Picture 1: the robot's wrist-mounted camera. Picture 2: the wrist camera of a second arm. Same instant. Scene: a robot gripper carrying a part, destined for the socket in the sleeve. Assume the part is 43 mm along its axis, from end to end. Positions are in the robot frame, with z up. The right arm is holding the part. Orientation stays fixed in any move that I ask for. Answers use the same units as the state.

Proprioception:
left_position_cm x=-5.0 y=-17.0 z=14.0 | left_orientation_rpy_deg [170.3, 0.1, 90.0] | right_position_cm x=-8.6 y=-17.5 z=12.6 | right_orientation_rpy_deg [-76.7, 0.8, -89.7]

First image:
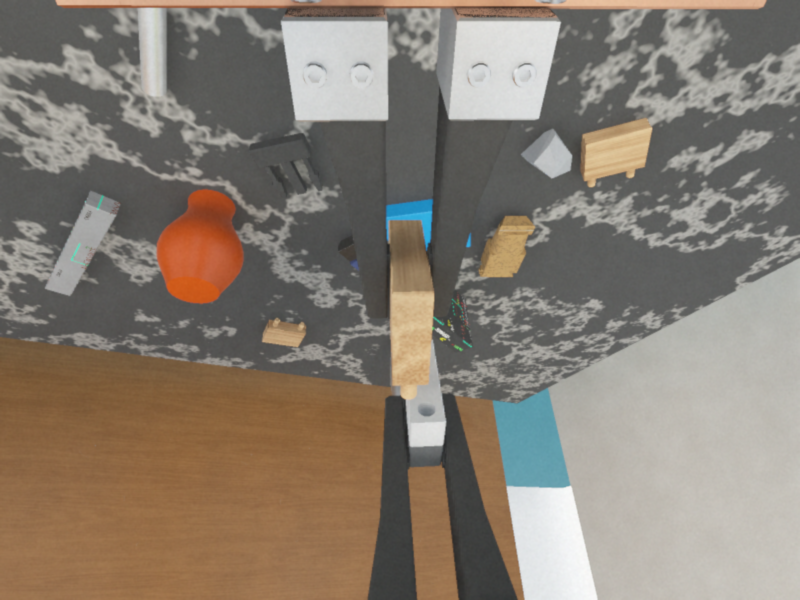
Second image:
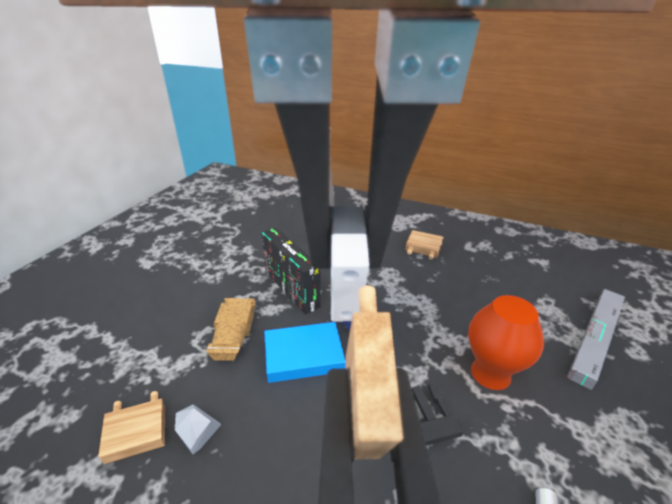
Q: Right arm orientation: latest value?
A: [-76.7, 0.8, -89.7]

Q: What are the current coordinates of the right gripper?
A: x=-8.6 y=-17.5 z=12.6
